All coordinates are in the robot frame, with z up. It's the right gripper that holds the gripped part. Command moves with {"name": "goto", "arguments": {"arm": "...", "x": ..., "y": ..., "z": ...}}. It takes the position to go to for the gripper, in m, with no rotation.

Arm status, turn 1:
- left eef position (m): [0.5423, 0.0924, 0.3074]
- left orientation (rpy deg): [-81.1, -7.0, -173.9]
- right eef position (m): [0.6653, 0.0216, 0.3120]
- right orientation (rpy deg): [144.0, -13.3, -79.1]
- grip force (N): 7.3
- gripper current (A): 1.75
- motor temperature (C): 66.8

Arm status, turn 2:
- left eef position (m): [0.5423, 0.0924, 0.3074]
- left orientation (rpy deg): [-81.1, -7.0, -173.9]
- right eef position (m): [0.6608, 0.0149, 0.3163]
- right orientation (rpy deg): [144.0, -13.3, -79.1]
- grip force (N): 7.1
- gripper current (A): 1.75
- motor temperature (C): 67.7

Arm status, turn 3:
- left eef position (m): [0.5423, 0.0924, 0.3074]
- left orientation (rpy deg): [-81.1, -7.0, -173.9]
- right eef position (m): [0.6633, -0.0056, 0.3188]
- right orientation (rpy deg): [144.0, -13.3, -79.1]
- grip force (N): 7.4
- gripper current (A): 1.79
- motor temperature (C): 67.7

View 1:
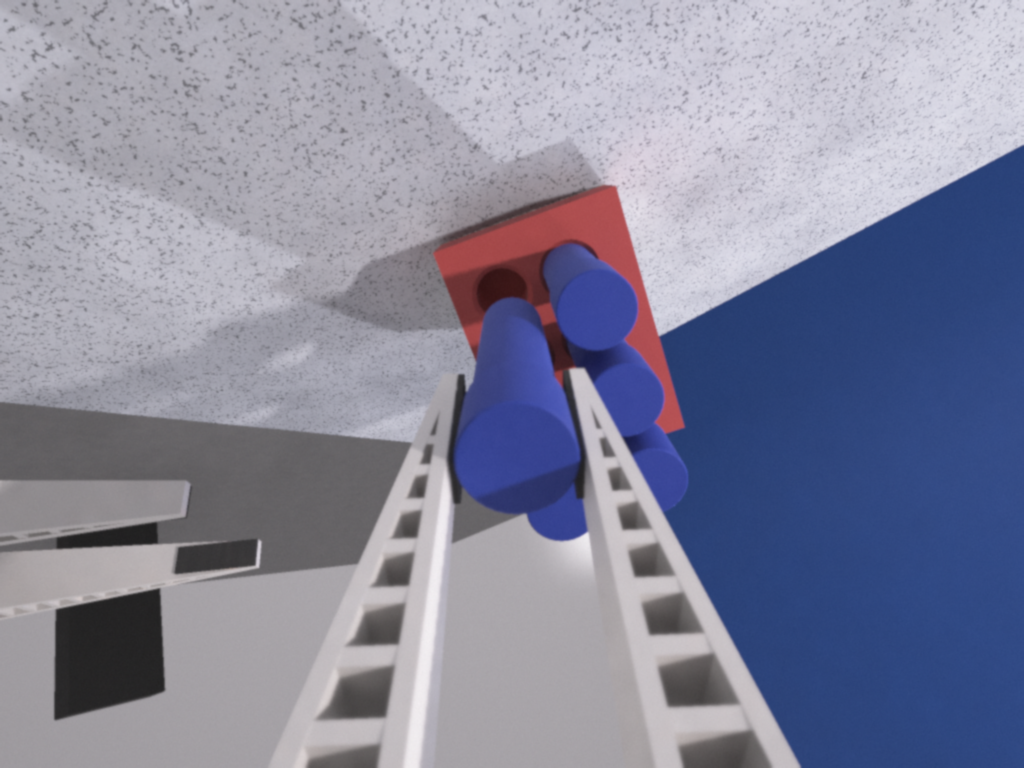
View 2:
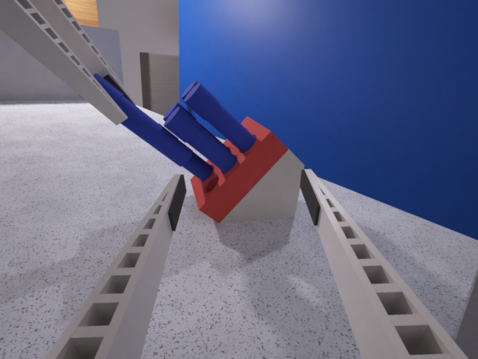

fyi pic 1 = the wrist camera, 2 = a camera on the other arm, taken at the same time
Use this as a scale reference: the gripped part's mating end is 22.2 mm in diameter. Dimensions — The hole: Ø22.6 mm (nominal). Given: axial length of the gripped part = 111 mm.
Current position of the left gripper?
[0.5423, 0.0924, 0.3074]
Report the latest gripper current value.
1.79 A
